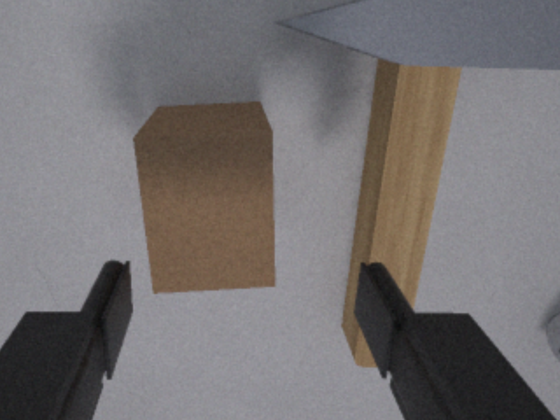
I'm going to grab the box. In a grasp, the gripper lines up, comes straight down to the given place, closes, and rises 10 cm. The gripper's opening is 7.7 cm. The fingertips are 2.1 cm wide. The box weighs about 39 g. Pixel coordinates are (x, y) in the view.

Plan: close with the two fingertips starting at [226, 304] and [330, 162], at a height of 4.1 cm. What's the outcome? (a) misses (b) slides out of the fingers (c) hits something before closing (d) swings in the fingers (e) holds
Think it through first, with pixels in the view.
Way in: clear.
The fingers overlap it by 0.6 cm from their tips.
They meet a corner or a slope.
That's too steep for friction to hold.
Answer: b
